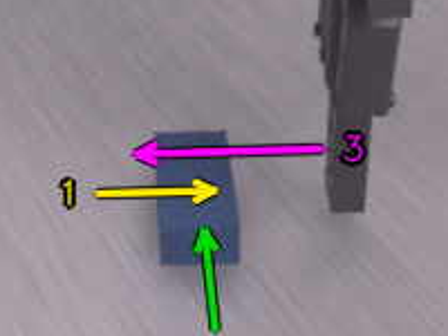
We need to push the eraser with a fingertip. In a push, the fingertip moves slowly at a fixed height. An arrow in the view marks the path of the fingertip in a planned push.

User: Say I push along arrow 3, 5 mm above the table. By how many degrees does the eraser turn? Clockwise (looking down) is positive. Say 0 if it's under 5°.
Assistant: -47
